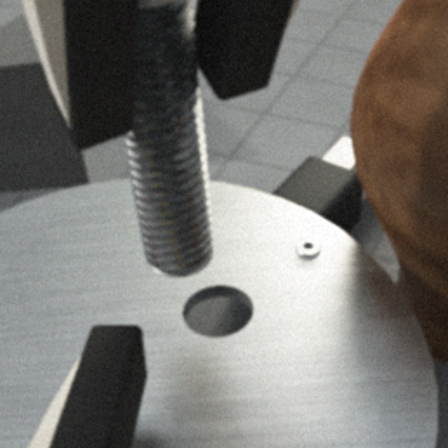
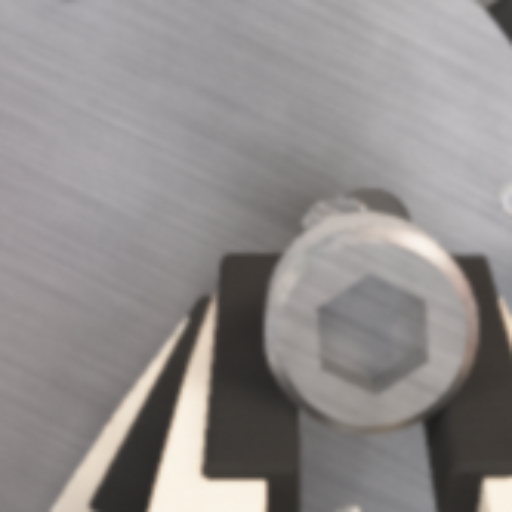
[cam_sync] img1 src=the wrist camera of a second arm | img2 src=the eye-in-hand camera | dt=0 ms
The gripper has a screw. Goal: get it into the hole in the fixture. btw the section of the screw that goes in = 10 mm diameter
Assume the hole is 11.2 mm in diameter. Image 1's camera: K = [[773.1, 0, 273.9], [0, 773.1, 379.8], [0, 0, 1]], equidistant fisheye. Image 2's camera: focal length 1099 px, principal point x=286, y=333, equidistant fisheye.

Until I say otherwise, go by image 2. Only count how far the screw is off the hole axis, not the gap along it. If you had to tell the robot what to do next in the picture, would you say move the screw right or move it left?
I'd say move it right.
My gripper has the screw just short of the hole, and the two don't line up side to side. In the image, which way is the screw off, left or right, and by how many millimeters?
Left, 4.6 mm
